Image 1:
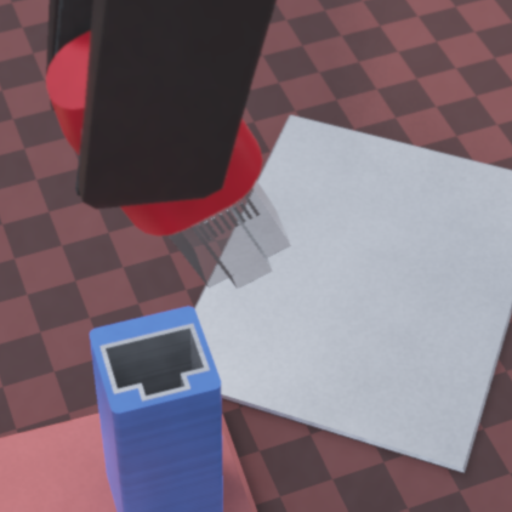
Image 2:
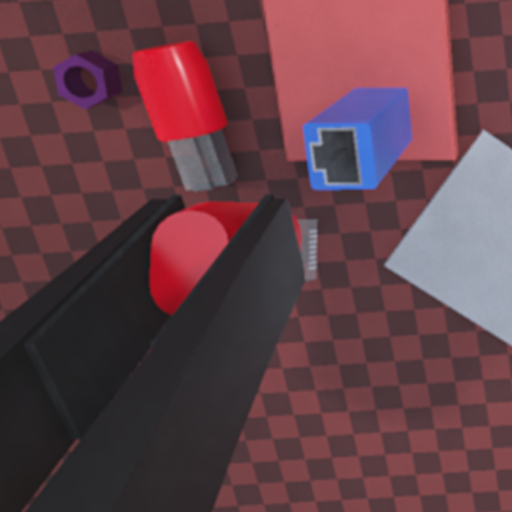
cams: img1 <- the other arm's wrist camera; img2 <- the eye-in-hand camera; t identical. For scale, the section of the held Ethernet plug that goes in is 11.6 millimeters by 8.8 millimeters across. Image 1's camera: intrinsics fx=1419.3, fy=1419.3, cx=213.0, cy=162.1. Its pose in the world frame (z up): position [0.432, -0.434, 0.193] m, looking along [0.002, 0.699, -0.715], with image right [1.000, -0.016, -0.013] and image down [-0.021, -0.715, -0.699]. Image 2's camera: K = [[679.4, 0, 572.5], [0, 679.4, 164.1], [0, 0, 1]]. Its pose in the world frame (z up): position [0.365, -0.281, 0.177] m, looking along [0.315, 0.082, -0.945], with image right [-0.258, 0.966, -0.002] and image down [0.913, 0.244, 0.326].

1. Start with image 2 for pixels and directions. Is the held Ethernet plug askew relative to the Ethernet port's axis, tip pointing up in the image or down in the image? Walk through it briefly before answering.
Tip at (300, 248)
30 mm back along its center line: (220, 259)
If it were straight, that would be at (225, 335)
The difference has a component of 69.2 px up in the image
At about 5.9 px/mm, that's 69.2 / 5.9 = 11.7 mm
Its tail end leans asin(11.7 / 30) = 23° that way, so its tip points down in the image
Answer: down

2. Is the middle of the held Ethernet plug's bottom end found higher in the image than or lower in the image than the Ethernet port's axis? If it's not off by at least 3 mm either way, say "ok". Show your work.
Tip at (300, 248), Ethernet port at (340, 156)
Gap along the axis ≈ 21.3 mm
Pushed straight in, it lands at (336, 206)
Its miss has a component of 50.4 px down in the image
Scale that way ≈ 4.26 px/mm
Offset = 50.4 / 4.26 = 11.8 mm
Answer: lower
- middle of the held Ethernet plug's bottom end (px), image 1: (242, 248)
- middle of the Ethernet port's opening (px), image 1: (154, 358)
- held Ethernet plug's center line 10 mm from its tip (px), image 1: (211, 205)
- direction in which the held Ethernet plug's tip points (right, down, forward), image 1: [0.39, 0.57, 0.73]
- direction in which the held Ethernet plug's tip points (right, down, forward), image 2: [0.00, 0.07, 1.00]
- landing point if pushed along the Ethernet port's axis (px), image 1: (242, 350)
